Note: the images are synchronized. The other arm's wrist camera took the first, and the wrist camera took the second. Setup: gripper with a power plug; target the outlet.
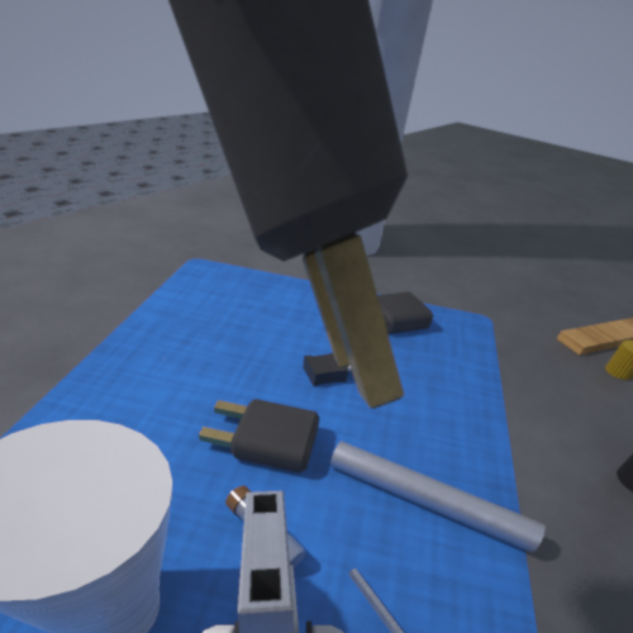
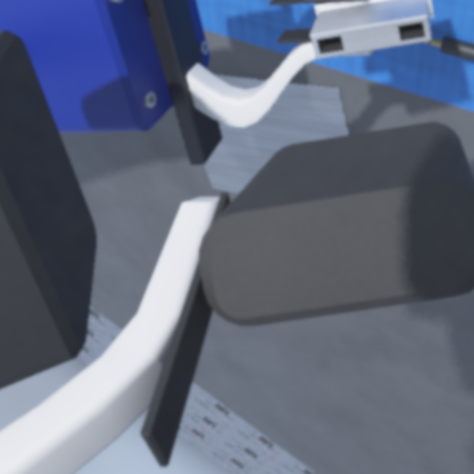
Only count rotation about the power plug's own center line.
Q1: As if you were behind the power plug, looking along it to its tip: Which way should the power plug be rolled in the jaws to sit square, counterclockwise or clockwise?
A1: clockwise
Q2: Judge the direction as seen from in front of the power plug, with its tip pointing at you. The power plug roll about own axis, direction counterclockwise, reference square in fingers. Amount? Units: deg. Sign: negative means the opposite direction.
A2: -10
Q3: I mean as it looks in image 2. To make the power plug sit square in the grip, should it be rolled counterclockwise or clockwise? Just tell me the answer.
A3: clockwise
